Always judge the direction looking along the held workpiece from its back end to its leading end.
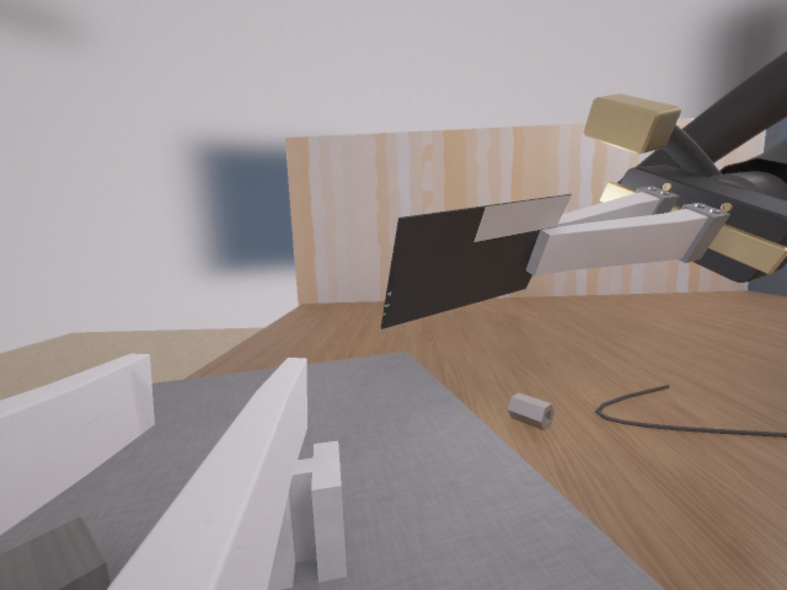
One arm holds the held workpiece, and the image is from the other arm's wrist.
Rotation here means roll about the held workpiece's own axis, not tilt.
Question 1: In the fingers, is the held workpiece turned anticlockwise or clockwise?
anticlockwise
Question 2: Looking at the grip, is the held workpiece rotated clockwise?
no
